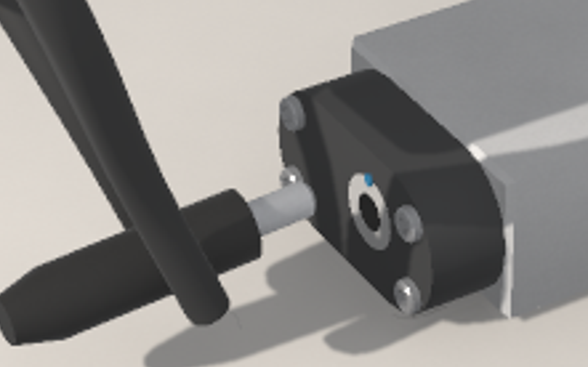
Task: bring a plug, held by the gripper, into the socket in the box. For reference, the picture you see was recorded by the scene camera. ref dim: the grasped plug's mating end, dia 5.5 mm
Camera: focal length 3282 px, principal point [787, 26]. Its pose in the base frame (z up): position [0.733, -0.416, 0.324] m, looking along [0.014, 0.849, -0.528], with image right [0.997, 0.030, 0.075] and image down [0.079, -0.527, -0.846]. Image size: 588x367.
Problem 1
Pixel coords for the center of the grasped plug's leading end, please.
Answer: [310, 196]

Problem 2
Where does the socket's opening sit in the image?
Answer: [369, 212]

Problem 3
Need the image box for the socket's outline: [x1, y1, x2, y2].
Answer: [359, 192, 380, 231]

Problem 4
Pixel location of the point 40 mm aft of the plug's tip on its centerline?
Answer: [60, 298]

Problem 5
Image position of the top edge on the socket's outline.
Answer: [362, 192]

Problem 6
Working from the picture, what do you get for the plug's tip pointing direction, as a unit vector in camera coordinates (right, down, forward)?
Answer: [0.81, -0.34, 0.48]

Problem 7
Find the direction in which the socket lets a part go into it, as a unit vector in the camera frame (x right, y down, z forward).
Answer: [0.80, -0.27, 0.54]

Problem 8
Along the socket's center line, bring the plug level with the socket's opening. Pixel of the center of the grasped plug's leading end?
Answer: [369, 176]

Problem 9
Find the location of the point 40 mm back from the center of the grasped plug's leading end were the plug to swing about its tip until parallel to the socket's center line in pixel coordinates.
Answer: [60, 281]

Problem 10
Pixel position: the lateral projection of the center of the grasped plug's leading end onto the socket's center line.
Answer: [310, 232]

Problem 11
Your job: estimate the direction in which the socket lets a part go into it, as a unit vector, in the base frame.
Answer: [0.78, 0.63, 0.00]

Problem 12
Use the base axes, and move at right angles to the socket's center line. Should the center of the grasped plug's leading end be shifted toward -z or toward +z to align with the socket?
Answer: -z

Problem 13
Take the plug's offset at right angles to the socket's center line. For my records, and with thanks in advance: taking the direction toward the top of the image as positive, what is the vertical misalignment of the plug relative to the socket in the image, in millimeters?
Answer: +5 mm

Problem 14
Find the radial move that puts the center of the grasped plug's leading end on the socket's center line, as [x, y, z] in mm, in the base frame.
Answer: [0.1, -0.1, -6.4]

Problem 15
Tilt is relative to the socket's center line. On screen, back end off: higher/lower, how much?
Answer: Lower, 3°

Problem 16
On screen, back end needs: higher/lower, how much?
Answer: Higher, 3°

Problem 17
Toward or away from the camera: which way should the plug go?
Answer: Away from the camera

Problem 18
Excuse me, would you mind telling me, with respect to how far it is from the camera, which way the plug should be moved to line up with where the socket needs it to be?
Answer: Farther from the camera

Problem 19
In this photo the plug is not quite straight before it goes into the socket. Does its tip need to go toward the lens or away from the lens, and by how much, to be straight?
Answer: Away from the lens, 4°

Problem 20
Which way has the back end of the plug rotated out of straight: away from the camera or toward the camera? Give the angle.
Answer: Away from the camera, 4°
